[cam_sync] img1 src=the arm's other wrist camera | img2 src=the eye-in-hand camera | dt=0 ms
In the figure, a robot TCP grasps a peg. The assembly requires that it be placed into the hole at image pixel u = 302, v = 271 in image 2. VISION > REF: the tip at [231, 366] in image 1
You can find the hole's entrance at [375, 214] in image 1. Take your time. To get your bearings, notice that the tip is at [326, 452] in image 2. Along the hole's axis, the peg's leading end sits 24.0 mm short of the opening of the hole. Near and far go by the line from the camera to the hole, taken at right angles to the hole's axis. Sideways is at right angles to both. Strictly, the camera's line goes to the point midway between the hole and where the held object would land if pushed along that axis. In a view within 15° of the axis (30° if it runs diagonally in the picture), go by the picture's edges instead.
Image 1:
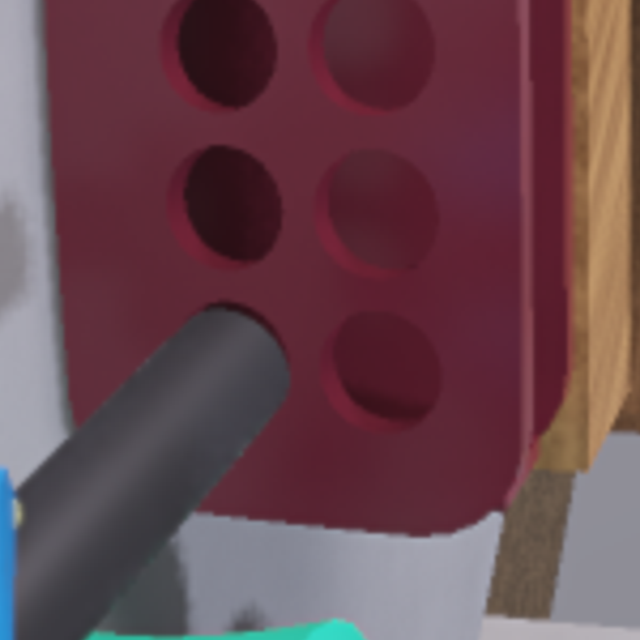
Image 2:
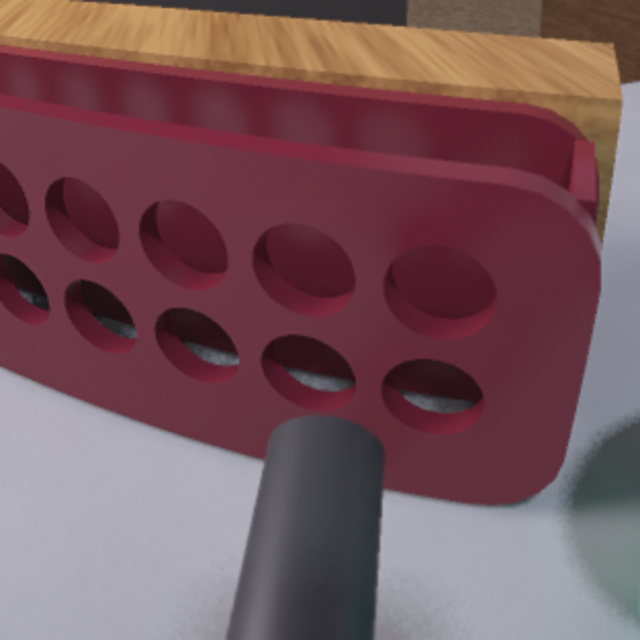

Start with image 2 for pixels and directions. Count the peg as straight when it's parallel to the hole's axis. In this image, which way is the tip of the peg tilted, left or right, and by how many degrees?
Left, 13 degrees
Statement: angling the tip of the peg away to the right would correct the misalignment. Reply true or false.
true
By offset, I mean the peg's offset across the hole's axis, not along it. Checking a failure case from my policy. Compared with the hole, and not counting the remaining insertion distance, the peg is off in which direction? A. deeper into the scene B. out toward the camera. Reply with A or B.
A
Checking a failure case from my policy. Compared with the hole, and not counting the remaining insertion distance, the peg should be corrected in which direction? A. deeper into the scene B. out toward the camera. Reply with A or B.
B
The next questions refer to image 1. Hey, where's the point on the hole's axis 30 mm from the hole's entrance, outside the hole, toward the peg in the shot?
[276, 275]
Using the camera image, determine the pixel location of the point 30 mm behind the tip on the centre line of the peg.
[82, 528]
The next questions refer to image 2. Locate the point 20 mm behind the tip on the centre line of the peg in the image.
[305, 604]
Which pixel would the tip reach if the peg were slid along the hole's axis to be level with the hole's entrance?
[383, 332]
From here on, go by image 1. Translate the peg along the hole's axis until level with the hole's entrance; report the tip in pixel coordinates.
[313, 307]
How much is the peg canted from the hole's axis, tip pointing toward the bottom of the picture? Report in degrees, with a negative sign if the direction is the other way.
-13
